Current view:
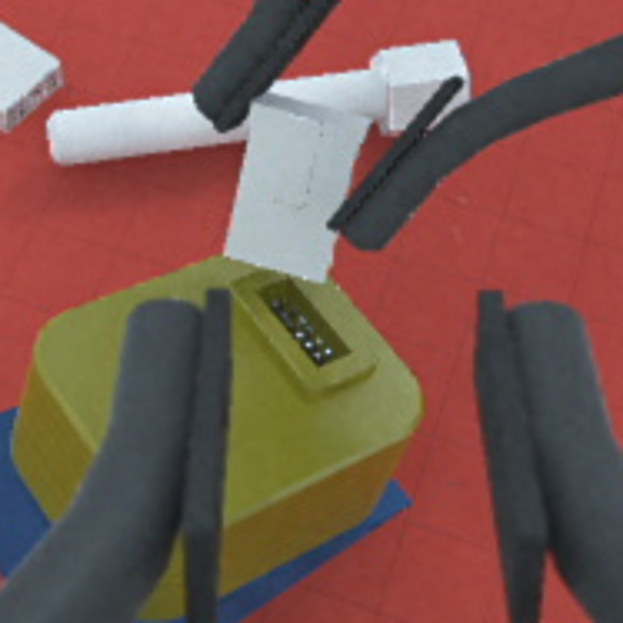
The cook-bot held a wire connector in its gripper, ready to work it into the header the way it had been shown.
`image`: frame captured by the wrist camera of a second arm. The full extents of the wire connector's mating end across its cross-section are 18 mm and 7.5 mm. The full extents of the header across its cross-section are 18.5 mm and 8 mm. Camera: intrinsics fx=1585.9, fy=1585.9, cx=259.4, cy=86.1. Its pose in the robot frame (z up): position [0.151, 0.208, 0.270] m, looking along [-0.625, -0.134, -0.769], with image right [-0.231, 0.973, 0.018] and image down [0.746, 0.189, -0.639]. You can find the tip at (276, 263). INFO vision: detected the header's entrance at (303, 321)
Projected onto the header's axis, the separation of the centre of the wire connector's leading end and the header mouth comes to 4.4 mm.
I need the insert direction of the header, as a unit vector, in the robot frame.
[0.22, -0.19, -0.96]
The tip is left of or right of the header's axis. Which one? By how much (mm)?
left, 8.0 mm
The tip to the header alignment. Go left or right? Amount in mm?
right, 8.0 mm
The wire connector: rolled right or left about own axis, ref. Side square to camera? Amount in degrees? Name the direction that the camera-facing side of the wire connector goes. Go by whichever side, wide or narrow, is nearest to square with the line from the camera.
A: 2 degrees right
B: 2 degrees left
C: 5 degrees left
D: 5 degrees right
C
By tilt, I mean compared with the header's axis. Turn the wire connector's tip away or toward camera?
away
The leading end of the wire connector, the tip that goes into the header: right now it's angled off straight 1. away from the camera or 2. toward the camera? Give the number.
2
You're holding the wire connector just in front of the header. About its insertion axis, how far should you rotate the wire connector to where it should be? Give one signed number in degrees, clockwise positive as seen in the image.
+37°
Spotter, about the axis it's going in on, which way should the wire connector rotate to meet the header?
Clockwise
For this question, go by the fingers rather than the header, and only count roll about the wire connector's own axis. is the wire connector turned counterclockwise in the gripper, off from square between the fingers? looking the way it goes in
yes
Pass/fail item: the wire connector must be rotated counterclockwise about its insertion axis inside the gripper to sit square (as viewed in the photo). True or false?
False
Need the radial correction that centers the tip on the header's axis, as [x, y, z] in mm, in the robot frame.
[6.9, 7.5, 0.1]
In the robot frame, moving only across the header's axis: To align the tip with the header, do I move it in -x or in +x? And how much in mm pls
+x, 6.9 mm
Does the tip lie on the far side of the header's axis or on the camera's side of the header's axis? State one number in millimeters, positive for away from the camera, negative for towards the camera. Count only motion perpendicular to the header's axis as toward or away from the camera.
6.2
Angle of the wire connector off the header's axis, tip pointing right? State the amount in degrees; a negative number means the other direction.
8
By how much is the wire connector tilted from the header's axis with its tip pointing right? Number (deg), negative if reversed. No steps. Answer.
8
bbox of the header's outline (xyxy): [254, 276, 353, 368]
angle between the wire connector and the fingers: 25 degrees
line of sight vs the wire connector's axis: 66 degrees
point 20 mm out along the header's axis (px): (336, 243)
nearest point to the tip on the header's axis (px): (310, 304)
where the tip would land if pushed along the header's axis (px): (270, 279)
